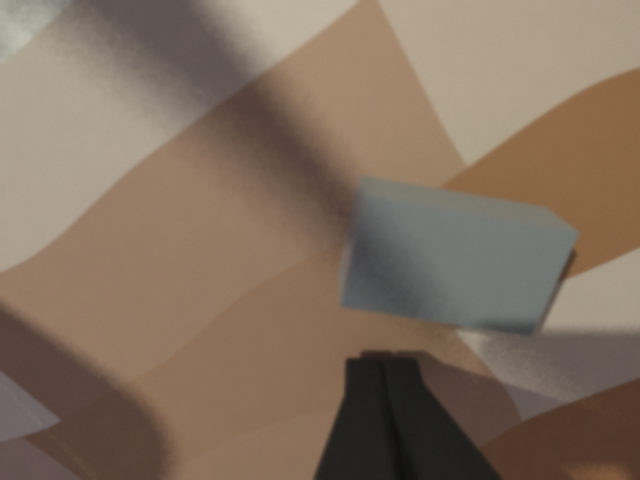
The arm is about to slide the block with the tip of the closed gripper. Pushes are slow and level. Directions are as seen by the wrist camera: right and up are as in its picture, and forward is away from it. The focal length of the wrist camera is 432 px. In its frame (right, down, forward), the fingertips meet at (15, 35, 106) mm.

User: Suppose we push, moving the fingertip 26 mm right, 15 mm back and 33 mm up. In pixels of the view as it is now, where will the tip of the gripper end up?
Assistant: (510, 250)

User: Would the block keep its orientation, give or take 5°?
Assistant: No.
